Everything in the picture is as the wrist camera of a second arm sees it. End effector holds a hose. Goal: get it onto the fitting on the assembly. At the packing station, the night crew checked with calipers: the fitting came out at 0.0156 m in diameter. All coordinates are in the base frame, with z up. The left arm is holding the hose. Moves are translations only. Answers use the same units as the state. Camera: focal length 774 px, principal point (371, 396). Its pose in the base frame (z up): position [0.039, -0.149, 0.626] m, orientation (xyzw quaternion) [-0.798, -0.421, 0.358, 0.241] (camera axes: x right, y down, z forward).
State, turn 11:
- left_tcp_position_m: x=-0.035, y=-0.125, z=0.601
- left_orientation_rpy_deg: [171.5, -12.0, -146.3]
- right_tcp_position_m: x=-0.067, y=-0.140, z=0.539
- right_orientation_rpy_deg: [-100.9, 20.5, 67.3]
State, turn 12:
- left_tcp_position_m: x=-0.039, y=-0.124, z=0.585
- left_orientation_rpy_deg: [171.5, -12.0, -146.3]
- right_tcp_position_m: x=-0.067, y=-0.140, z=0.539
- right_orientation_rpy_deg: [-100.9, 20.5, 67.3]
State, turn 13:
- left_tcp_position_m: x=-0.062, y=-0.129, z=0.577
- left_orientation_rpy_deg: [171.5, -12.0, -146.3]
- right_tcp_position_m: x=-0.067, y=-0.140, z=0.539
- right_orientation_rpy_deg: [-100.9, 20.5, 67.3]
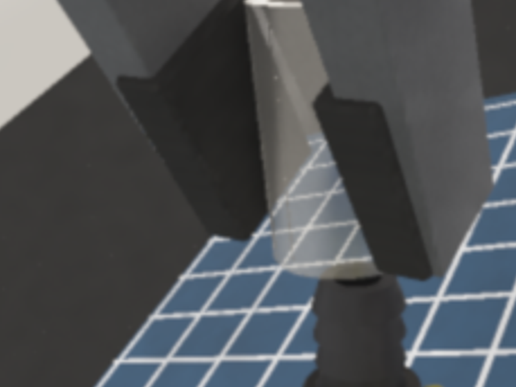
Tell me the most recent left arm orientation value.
[171.5, -12.0, -146.3]
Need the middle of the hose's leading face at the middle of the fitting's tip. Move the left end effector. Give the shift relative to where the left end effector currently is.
x=-0.005, y=0.001, z=-0.008
